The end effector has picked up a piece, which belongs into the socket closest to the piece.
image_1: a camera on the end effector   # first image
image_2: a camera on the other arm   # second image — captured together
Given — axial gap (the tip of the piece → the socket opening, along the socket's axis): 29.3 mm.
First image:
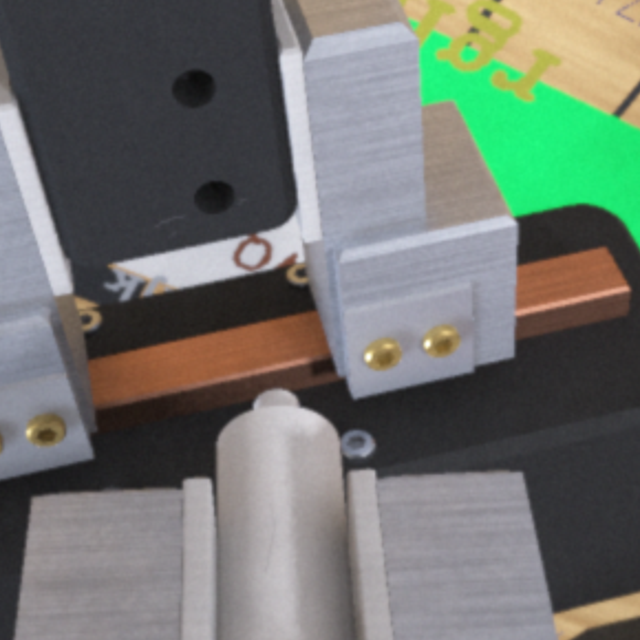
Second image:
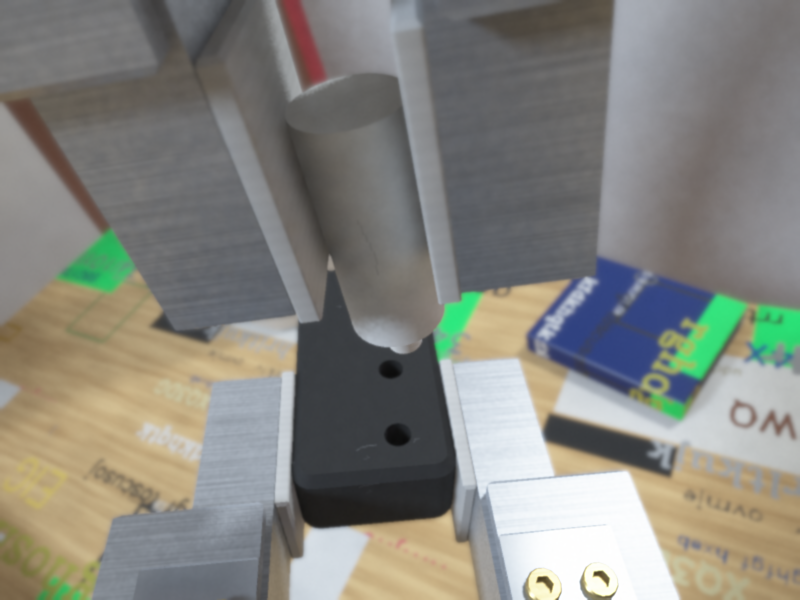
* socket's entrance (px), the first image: (214,197)
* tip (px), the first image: (276,404)
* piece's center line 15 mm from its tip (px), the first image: (281,519)
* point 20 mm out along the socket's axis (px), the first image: (245,311)
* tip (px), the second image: (405,341)
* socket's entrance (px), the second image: (397,434)
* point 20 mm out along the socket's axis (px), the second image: (396,359)
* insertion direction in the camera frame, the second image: [0.01, 0.73, 0.68]
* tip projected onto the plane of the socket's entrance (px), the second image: (406,459)
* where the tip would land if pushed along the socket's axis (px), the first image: (228,229)

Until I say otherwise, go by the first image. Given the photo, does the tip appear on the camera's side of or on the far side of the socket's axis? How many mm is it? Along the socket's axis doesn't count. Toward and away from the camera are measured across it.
5.1 mm to the far side

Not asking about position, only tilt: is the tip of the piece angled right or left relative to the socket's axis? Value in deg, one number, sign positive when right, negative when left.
9

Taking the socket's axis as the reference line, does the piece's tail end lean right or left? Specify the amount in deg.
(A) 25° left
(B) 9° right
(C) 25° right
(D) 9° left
D

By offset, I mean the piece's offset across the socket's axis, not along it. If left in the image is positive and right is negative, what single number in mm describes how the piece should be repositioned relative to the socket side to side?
+0.6 mm

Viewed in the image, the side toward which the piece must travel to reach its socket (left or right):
Left

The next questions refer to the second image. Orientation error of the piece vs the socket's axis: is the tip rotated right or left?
right

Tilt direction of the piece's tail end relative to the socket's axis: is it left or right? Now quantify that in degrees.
9° left
